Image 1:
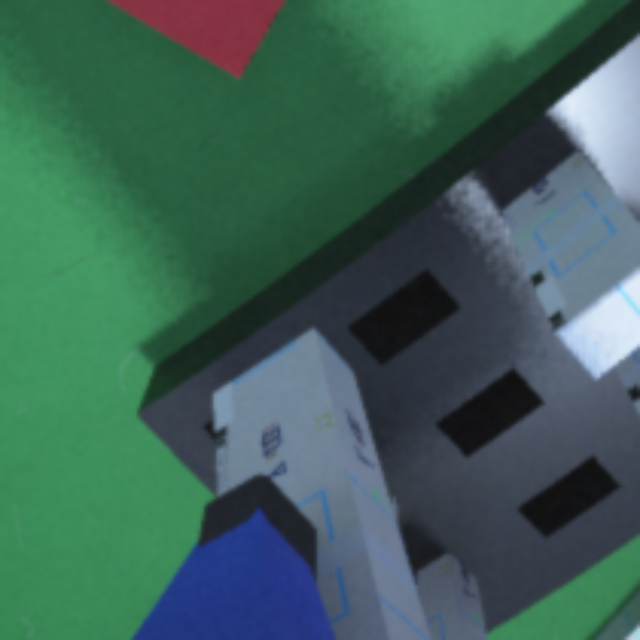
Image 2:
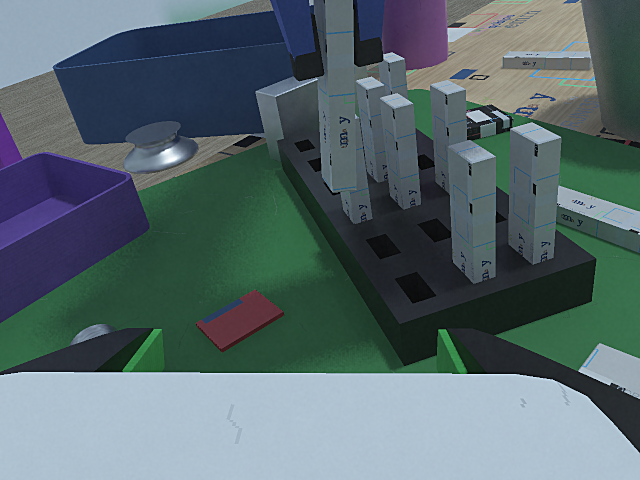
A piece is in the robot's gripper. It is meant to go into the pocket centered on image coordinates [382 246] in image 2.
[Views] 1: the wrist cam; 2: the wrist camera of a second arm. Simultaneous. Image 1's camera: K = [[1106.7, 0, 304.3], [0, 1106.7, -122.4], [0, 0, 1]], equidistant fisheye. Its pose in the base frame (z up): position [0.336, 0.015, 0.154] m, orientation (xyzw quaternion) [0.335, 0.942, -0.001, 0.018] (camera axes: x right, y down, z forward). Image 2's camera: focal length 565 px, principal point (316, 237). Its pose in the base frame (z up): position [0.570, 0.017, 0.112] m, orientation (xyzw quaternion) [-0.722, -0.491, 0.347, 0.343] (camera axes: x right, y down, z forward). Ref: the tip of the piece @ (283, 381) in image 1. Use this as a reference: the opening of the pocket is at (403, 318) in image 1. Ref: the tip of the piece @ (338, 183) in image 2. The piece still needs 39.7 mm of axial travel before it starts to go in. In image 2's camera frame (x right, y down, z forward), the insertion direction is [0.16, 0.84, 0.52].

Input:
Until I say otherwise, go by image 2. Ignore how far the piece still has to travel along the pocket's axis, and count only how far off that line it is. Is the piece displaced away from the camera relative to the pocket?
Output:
No
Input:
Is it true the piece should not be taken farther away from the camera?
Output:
No
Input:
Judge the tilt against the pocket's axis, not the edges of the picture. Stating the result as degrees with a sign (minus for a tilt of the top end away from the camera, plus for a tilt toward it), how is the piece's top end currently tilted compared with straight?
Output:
-5.4°
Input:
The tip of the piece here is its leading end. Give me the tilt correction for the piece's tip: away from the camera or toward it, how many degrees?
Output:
Away from the camera, 5.4°
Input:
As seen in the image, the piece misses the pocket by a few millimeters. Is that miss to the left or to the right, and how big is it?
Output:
To the left, 14.0 mm
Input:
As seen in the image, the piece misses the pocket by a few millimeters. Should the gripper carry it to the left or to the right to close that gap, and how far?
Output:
To the right, 14.0 mm
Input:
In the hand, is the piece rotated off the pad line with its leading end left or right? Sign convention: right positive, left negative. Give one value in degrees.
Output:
-7.8
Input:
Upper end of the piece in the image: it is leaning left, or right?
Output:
right
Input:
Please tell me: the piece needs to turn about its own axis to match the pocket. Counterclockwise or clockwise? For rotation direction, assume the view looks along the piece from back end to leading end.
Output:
Counterclockwise
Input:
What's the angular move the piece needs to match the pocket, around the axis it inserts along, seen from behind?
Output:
3.0 degrees counterclockwise
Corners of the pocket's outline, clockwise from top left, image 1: (346, 327), (426, 268), (461, 308), (381, 366)
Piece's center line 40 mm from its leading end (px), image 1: (314, 567)
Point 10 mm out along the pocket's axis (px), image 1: (406, 341)
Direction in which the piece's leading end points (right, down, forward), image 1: [-0.10, -0.08, 0.99]
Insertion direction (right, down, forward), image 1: [0.03, -0.01, 1.00]
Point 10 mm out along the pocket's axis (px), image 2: (380, 226)
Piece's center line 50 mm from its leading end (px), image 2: (334, 44)
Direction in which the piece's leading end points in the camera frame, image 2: [0.05, 0.89, 0.45]
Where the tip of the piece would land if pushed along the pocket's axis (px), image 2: (352, 269)
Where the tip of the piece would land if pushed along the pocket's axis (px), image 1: (295, 278)
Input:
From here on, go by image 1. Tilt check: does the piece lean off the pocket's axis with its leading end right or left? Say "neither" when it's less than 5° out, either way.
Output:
Left
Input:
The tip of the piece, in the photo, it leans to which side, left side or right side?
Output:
left
